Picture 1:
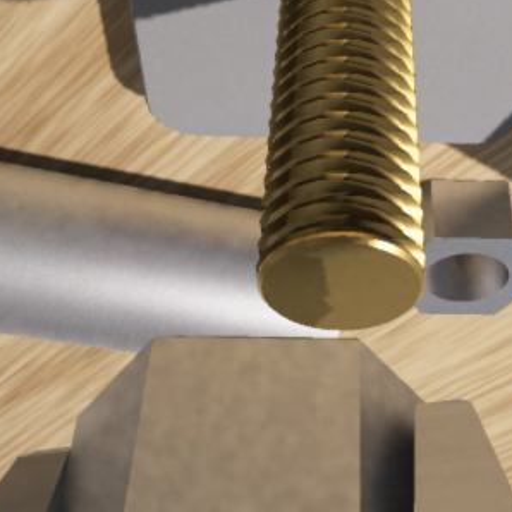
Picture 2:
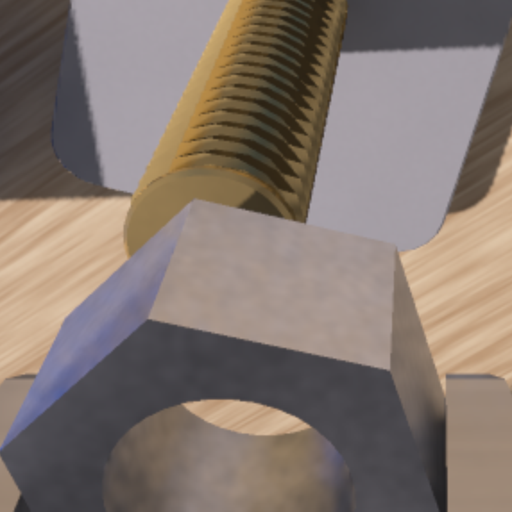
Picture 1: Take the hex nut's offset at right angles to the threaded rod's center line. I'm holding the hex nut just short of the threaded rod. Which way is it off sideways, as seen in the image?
Left.

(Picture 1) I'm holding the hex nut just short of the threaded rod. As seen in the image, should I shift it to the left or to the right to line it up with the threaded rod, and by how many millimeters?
To the right, 4.7 mm
